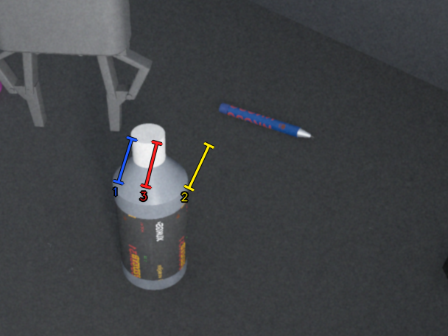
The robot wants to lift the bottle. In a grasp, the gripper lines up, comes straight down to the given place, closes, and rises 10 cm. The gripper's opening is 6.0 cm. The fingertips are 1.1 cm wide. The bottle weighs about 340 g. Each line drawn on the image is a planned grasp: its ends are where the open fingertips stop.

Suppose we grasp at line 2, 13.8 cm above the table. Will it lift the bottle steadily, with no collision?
No
